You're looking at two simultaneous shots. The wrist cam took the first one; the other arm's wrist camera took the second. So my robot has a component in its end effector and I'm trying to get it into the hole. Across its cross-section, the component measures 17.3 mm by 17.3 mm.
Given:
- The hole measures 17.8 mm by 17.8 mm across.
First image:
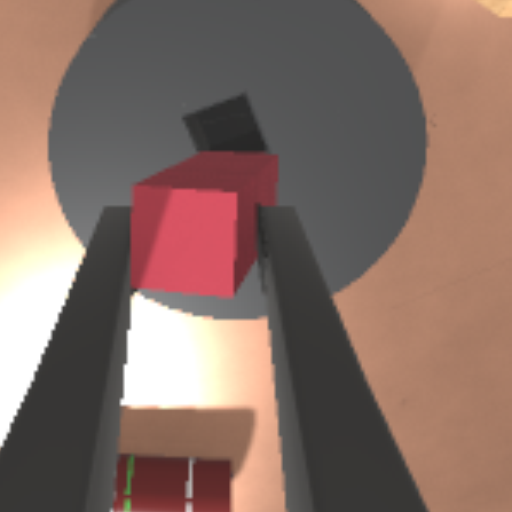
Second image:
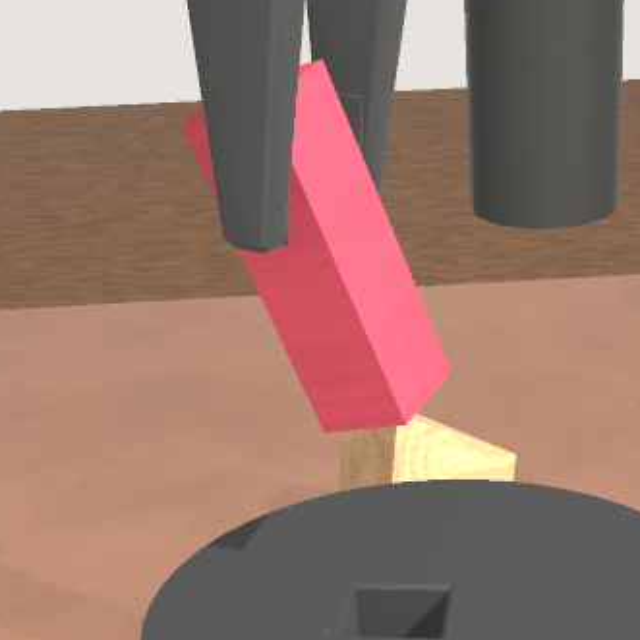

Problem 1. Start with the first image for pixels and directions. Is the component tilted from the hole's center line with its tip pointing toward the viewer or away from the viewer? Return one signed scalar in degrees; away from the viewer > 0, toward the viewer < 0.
16
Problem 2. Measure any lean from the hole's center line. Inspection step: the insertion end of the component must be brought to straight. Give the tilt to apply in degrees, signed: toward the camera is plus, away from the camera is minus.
16°
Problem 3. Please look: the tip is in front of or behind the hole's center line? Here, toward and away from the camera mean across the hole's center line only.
in front
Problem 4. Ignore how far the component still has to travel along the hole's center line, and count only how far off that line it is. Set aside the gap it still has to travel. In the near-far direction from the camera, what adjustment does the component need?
Move it farther from the camera.
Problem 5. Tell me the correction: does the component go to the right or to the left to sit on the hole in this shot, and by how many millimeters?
To the left, 3 millimeters
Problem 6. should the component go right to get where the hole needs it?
no
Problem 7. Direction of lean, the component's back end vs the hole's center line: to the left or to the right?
left
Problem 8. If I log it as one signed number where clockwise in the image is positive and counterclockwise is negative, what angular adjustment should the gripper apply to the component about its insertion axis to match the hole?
-22°
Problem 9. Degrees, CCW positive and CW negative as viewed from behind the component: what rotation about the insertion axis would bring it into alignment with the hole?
22°
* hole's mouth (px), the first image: (226, 134)
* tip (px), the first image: (240, 189)
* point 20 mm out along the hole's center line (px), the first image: (227, 161)
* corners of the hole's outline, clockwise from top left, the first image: (185, 117), (244, 94), (267, 150), (209, 171)
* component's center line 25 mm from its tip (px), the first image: (219, 207)
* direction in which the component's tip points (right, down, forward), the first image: [0.21, -0.02, 0.98]
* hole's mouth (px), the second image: (396, 609)
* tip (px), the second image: (387, 402)
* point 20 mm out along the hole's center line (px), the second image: (391, 513)
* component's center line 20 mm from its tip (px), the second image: (343, 300)
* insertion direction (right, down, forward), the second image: [0.03, 0.88, 0.48]
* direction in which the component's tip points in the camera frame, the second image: [0.35, 0.80, 0.49]
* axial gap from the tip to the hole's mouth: 40 mm
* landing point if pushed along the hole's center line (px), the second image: (398, 601)
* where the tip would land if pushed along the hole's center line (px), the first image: (236, 130)
